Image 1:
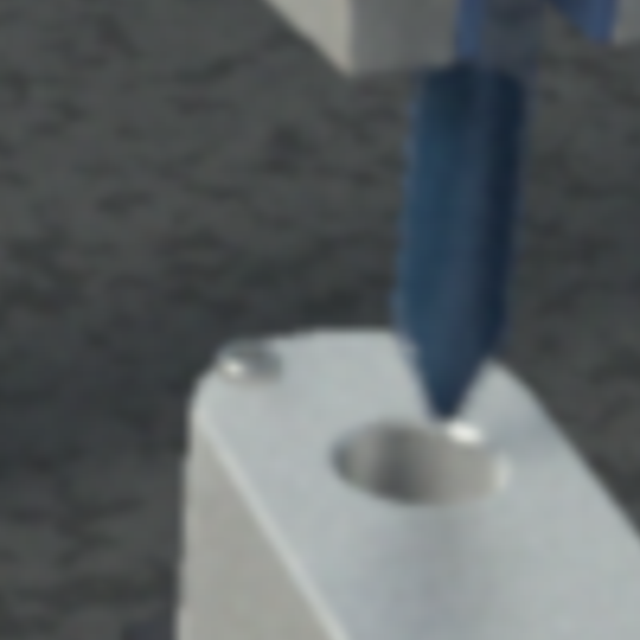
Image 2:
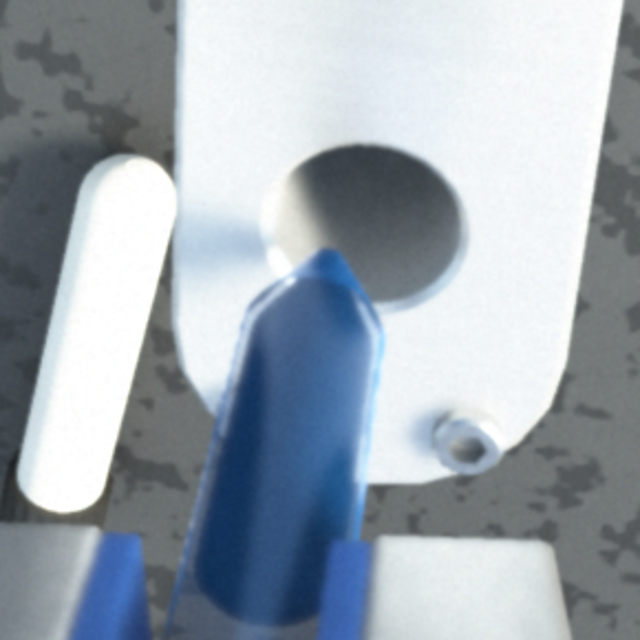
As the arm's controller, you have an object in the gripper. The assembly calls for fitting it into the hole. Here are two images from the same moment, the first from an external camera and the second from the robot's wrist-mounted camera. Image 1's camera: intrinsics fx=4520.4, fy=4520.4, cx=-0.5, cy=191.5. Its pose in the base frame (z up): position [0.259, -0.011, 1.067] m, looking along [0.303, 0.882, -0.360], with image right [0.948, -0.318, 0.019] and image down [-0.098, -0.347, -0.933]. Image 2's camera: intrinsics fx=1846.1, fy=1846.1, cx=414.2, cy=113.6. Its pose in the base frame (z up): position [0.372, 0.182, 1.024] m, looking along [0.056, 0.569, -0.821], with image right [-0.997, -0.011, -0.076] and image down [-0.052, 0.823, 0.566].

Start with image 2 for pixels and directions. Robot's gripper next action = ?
Shift the object 1.9 mm right and 1.4 mm closer to the camera. Then slide it straight in.
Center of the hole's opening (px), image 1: [419, 461]
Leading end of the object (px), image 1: [443, 426]
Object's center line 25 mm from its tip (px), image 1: [472, 100]
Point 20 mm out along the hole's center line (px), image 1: [442, 203]
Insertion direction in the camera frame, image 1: [-0.04, 0.90, 0.43]
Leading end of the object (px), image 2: [327, 261]
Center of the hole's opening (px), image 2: [365, 230]
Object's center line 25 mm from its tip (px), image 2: [269, 557]
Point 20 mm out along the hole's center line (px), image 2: [328, 448]
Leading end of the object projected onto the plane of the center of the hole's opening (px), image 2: [330, 243]
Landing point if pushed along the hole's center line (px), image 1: [440, 450]
